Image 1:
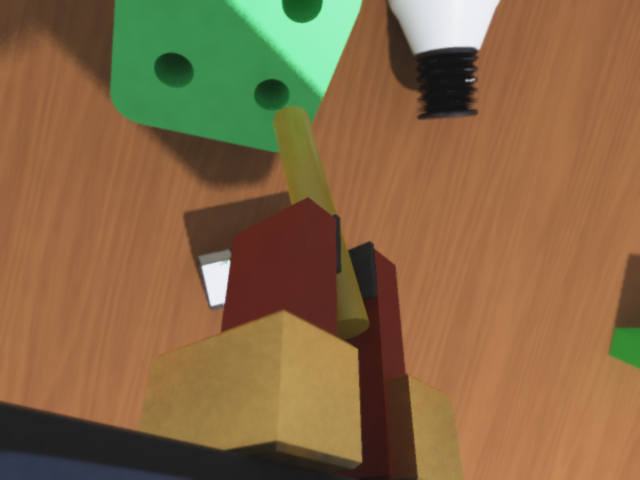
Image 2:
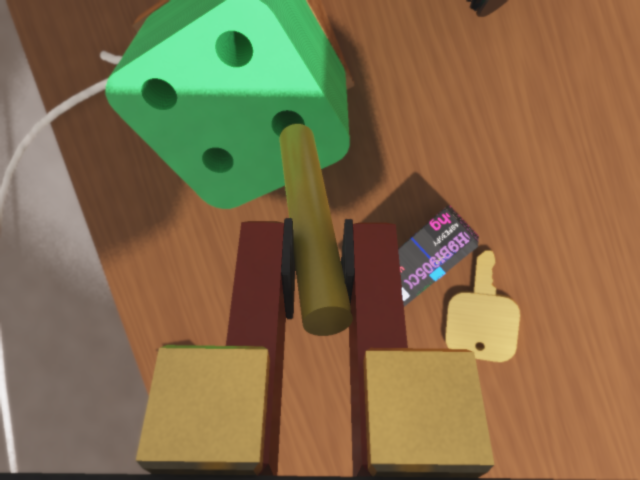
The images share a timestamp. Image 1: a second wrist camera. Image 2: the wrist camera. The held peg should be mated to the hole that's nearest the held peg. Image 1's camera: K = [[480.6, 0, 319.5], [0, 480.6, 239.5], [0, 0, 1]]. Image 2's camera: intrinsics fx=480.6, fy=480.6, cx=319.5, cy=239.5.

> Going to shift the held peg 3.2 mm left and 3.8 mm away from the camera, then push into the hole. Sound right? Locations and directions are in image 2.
Not yet. Tilt the held peg's back end 8° left, pivoting on its tip. Then make that move, and push it straight in.
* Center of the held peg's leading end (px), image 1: (290, 120)
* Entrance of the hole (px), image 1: (271, 95)
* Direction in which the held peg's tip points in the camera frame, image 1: [-0.21, -0.81, 0.55]
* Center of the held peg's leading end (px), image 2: (296, 139)
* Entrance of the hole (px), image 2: (288, 125)
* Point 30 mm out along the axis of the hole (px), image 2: (282, 181)
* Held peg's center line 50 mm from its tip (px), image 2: (316, 256)
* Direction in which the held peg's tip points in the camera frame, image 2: [-0.13, -0.71, 0.69]
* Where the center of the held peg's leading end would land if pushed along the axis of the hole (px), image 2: (298, 116)
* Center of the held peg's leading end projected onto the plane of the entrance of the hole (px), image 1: (287, 95)
